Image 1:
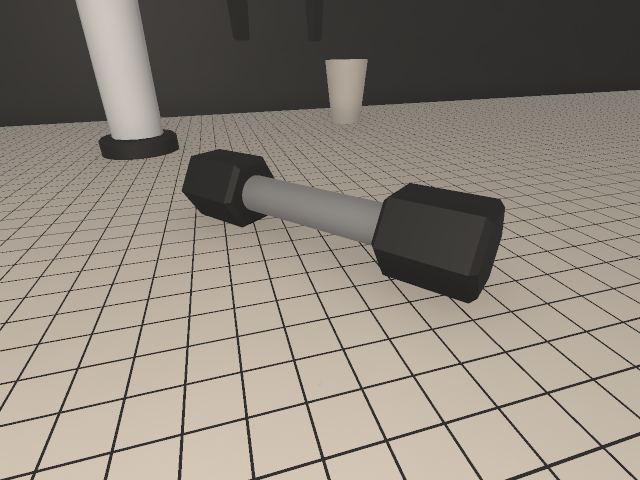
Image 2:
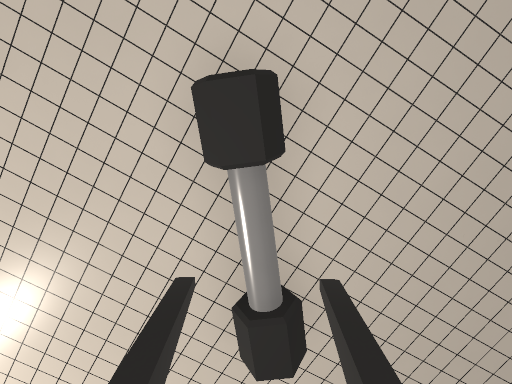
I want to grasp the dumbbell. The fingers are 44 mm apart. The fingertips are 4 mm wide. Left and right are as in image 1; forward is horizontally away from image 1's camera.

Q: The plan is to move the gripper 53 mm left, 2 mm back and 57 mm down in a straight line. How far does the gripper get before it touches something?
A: All the way
